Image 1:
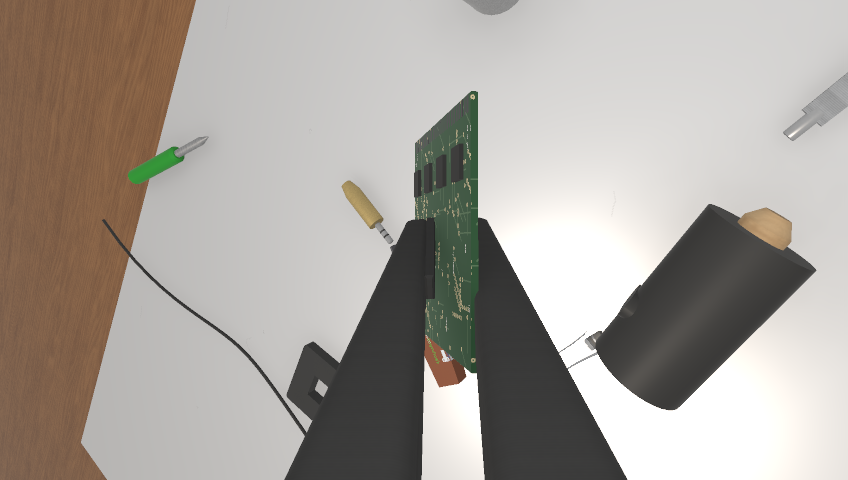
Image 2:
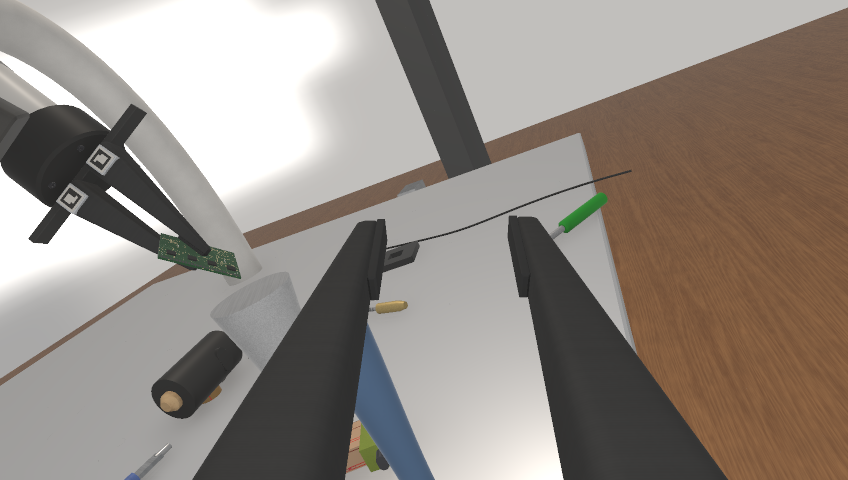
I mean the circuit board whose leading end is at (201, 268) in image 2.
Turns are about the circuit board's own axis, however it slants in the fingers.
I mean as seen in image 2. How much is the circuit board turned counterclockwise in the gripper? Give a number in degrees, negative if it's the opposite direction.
15.4
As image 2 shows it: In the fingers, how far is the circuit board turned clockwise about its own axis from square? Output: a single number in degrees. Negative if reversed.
-15.4
